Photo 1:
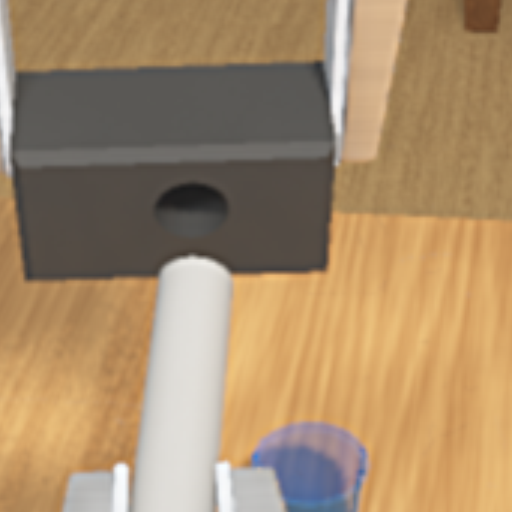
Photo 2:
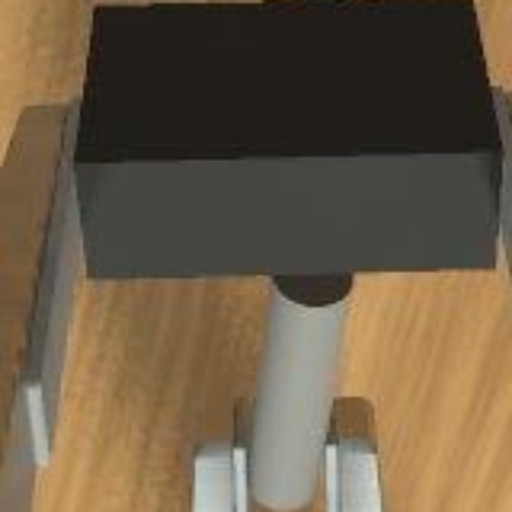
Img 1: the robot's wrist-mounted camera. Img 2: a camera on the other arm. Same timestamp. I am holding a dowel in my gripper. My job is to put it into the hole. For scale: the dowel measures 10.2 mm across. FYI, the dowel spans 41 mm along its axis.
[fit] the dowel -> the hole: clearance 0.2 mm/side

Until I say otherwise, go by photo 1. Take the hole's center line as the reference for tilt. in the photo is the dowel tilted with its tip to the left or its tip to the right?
right
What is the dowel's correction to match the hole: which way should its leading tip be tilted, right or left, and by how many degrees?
Left, 7 degrees
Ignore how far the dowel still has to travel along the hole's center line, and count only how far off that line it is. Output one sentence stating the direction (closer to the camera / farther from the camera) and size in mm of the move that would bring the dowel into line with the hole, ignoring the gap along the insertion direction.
Move it 2 mm closer to the camera.
